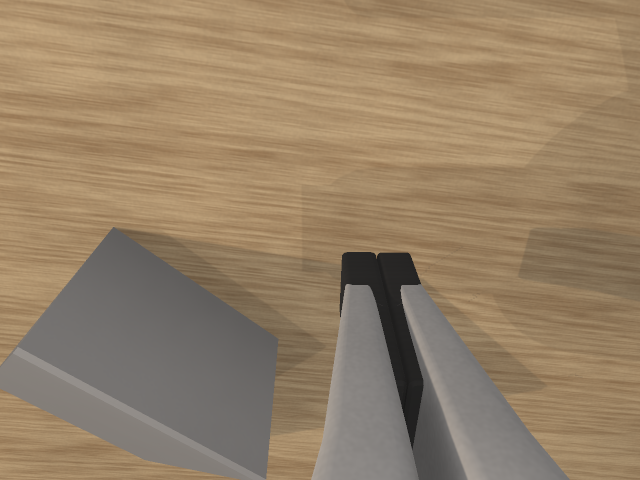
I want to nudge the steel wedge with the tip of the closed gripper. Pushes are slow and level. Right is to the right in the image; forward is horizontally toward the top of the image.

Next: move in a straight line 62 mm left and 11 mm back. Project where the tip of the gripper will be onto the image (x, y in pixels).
(91, 327)

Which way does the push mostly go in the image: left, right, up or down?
left

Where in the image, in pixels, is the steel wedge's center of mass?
(135, 376)

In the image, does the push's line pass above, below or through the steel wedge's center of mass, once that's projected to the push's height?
Above it

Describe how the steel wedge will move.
It slides, and turns counterclockwise by about 25° (seen from above).
